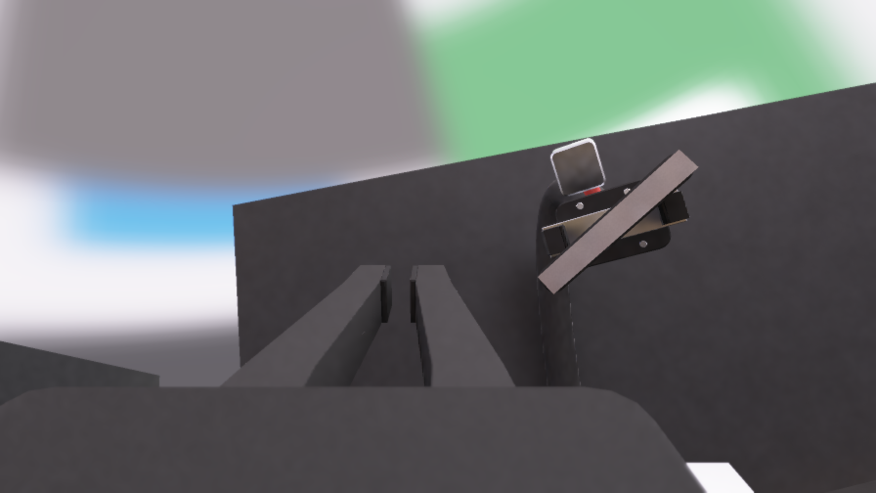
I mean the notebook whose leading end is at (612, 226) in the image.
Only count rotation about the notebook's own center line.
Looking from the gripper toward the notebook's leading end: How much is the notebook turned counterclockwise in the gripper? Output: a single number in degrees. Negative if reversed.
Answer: -27.3
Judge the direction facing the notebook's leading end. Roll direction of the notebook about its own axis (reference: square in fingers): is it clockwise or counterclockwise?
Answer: counterclockwise
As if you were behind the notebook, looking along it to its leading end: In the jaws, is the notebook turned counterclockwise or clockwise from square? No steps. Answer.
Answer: clockwise
